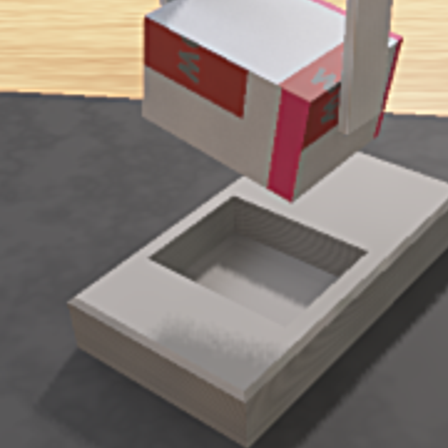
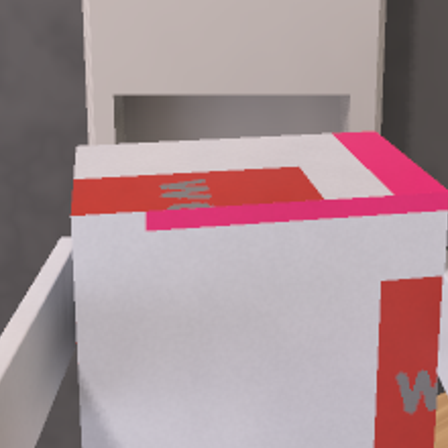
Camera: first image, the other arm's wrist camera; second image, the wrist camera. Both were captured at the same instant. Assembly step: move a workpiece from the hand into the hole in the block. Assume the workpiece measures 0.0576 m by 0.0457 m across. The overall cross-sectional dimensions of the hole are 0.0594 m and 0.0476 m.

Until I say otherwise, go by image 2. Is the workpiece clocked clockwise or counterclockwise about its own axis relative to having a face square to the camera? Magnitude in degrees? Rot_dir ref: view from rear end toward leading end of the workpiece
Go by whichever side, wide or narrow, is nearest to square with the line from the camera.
Clockwise, 20°
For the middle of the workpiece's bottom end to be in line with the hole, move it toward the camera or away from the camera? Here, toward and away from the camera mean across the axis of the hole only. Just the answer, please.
Away
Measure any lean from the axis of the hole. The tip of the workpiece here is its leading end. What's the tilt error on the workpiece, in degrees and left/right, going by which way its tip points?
10° left
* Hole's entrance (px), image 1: (257, 254)
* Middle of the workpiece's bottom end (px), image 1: (261, 125)
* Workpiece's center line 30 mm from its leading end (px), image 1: (272, 38)
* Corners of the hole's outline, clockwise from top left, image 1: (146, 258), (233, 195), (368, 251), (285, 327)
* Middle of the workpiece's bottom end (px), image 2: (230, 250)
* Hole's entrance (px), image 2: (231, 184)
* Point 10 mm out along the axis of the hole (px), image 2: (231, 198)
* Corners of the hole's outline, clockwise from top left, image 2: (113, 94), (350, 94), (344, 269), (119, 269)
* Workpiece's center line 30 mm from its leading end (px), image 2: (261, 328)
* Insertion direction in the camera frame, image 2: [0.00, -0.22, 0.98]
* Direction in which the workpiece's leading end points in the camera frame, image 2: [-0.17, -0.22, 0.96]
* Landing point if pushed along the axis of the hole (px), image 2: (232, 170)
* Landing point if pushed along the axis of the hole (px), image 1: (264, 249)
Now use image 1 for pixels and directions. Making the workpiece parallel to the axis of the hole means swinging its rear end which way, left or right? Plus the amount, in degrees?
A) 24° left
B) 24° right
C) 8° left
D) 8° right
C
